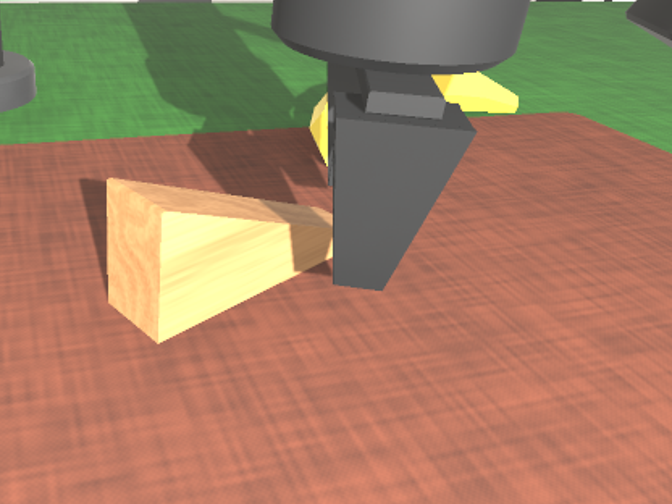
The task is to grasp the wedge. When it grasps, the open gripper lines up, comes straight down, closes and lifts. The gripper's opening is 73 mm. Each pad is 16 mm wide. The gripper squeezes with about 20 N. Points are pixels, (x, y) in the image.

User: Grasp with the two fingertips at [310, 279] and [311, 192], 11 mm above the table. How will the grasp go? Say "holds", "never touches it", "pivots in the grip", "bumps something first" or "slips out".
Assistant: slips out
